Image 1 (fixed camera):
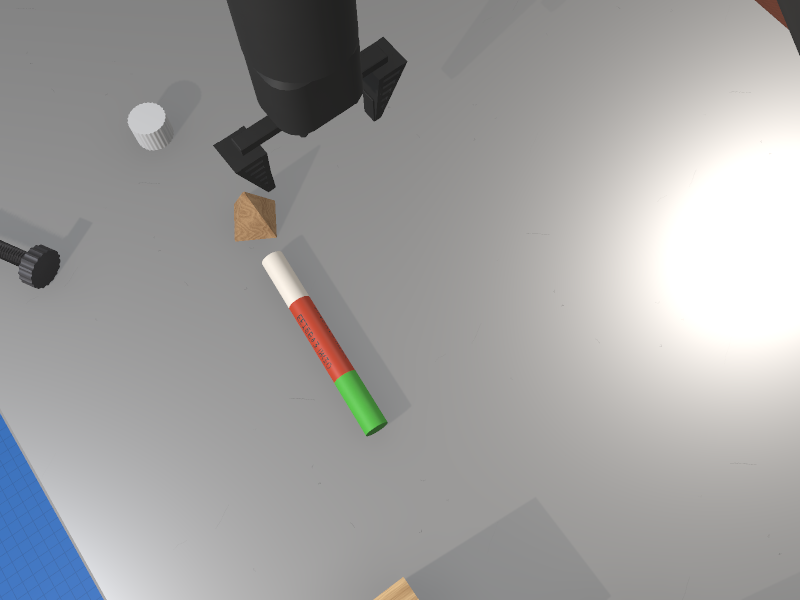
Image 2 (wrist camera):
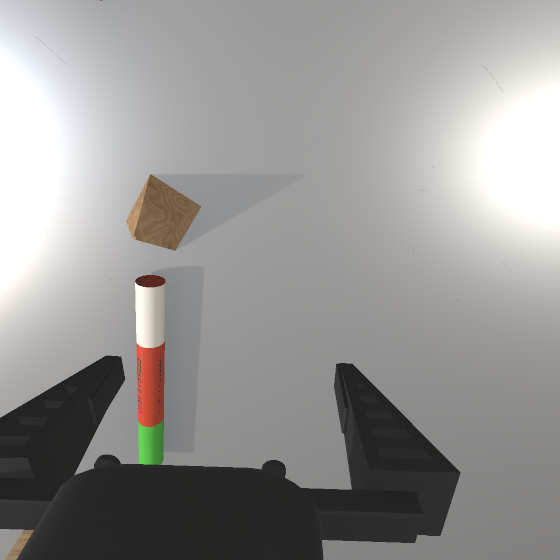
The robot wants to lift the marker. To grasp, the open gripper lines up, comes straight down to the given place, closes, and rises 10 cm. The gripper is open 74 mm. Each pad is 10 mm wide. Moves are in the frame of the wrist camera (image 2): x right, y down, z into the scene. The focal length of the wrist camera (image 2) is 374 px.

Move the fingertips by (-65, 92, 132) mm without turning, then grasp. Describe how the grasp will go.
It's held firmly, and lifts cleanly.

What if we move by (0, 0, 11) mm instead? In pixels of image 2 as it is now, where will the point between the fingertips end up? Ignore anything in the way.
(233, 364)

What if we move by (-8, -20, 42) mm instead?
(224, 305)

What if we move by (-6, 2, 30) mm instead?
(225, 358)

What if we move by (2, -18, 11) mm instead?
(239, 317)

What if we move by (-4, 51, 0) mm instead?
(218, 517)

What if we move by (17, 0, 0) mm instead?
(279, 371)

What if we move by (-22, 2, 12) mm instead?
(177, 367)

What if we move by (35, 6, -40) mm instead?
(351, 434)
